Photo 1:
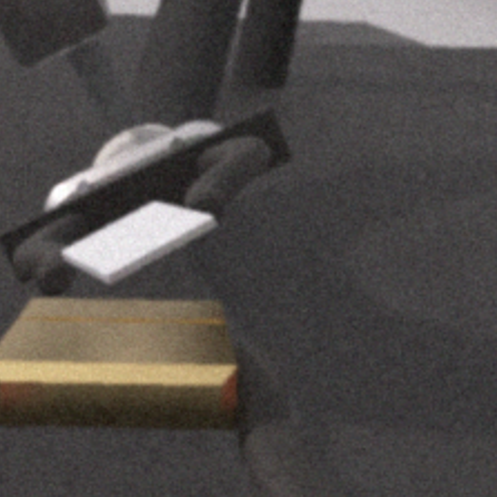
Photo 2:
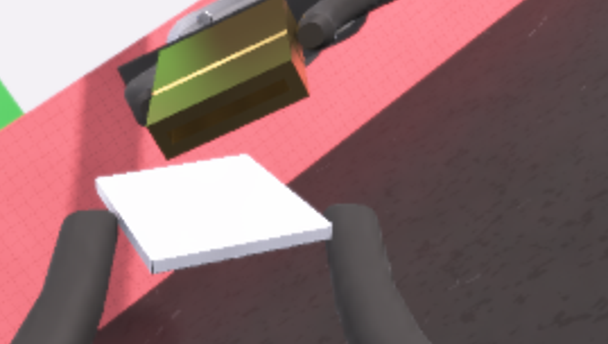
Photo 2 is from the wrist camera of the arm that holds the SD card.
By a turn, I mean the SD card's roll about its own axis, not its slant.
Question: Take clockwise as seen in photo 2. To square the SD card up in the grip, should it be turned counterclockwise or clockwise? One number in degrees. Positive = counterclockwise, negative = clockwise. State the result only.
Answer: -2

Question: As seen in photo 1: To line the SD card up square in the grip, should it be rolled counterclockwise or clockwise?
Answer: Counterclockwise
